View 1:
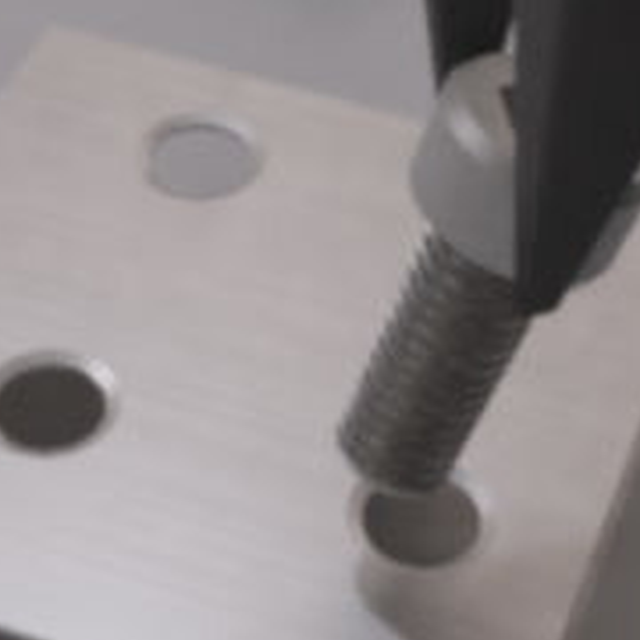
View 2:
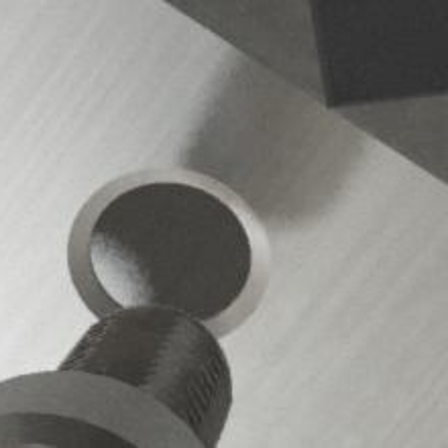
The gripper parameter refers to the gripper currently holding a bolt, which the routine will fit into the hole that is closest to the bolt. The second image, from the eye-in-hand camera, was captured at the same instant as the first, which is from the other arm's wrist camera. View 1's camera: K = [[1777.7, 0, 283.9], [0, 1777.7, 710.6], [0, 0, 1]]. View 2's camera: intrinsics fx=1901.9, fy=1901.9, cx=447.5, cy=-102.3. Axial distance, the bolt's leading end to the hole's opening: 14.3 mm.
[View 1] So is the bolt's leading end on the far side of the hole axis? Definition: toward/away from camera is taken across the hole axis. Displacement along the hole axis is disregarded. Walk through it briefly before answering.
View 1: tip at (392, 452), hole at (421, 515)
View 2: tip at (149, 384), hole at (168, 259)
Let g be the gap along the axis, d the offset away from view 1's camera, and s the offset to the right in view 1
s ≈ -4.6 mm
In view 1 it looks 7.5 mm out along the axis: 0.63 g + 0.78 d + 0.01 s = 7.5
In view 2 it looks 1.7 mm across the axis (right is positive): -1.0 d + 0.06 s = 1.7
Solving: g = 14.4 mm, d = -2.0 mm
Answer: No

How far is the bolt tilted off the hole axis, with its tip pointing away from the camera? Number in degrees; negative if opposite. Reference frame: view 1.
-6

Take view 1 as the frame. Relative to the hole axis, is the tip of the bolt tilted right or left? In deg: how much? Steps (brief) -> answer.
Tip at (392, 452)
30 mm back along its center line: (482, 272)
If it were straight, that would be at (407, 275)
The difference has a component of 74.1 px right
At about 8.91 px/mm, that's 74.1 / 8.91 = 8.3 mm
Its tail end leans asin(8.3 / 30) = 16° that way, so its tip points left
Answer: Left, 16°
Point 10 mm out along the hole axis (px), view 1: (427, 466)
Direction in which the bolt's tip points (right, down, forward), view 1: [-0.29, 0.57, 0.77]
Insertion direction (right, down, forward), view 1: [-0.01, 0.54, 0.84]
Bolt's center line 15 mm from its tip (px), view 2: (121, 435)
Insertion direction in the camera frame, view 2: [0.01, -0.32, 0.95]
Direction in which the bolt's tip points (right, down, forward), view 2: [0.01, -0.03, 1.00]
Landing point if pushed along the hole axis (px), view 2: (173, 303)
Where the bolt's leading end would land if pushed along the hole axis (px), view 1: (385, 524)

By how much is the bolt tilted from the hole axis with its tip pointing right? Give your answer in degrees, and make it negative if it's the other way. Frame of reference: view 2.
5

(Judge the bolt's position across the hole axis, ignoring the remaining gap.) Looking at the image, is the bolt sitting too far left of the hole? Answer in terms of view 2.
No
